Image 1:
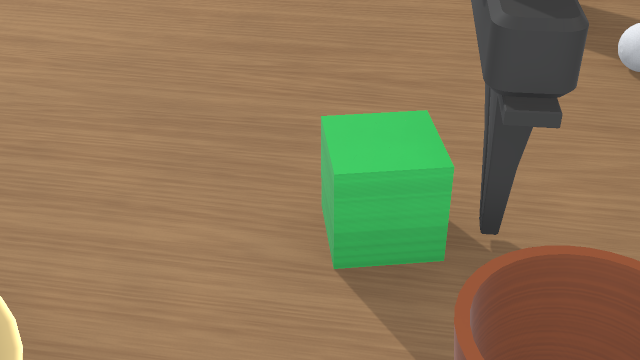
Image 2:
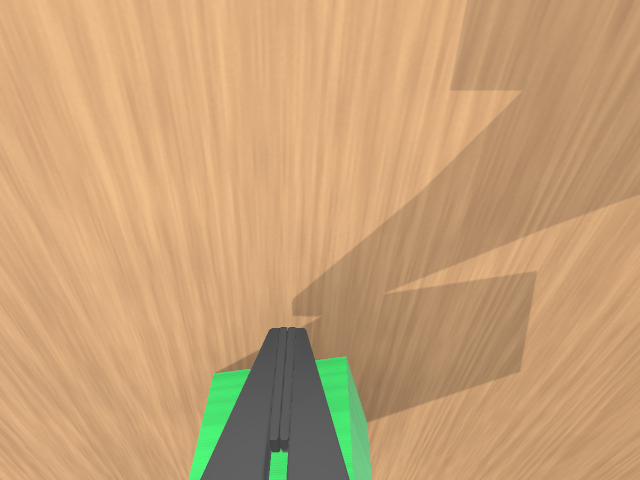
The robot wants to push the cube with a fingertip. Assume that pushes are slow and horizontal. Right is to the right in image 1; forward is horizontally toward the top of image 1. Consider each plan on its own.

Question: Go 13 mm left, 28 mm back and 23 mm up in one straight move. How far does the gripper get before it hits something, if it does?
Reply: All the way

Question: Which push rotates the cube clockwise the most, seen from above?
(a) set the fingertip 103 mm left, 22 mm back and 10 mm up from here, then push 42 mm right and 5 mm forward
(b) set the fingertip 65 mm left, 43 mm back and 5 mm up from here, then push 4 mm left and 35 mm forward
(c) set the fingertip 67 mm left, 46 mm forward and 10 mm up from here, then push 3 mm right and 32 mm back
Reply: (b)

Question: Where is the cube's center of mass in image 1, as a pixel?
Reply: (381, 187)

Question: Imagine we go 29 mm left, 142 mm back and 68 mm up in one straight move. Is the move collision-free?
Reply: No.

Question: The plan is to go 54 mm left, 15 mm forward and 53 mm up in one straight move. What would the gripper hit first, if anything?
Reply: The cube

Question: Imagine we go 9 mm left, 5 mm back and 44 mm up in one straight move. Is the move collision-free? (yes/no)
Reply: yes

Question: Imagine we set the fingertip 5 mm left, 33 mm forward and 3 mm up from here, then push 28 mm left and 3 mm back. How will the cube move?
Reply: It slides, and turns counterclockwise by about 10° (seen from above).

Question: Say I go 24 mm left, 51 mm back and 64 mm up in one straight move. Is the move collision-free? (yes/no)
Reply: yes
